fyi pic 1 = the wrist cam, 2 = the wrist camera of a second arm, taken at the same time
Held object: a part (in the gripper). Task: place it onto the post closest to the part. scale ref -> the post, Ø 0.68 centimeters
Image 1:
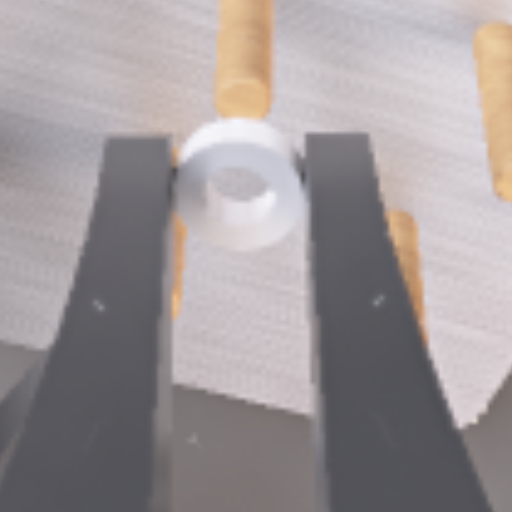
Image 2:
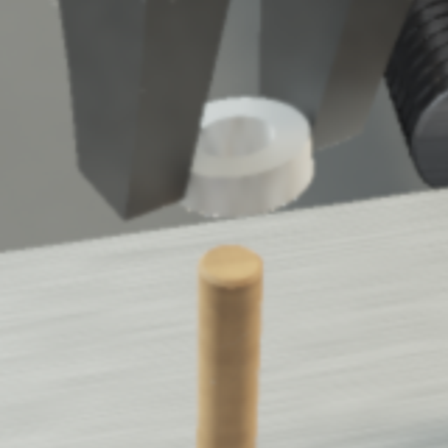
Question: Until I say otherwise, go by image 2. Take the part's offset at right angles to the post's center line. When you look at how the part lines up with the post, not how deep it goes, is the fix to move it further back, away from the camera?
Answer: Yes

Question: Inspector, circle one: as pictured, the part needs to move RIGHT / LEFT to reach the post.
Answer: Left

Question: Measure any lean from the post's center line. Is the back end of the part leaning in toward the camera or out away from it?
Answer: away

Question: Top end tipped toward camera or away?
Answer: away

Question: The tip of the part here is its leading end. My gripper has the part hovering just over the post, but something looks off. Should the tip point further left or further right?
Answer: Further left.

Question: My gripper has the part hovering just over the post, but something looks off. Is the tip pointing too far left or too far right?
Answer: Too far right.
